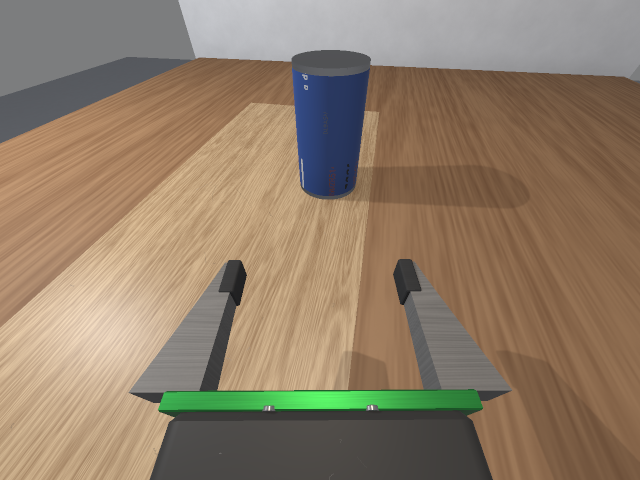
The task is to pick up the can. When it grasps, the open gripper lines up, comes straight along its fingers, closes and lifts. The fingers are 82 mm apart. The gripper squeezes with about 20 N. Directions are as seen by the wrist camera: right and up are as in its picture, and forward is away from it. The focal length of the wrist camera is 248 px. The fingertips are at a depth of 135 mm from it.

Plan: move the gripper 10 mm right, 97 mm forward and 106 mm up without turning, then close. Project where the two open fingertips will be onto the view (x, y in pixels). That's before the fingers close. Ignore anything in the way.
(286, 143) and (374, 142)

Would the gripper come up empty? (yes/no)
yes
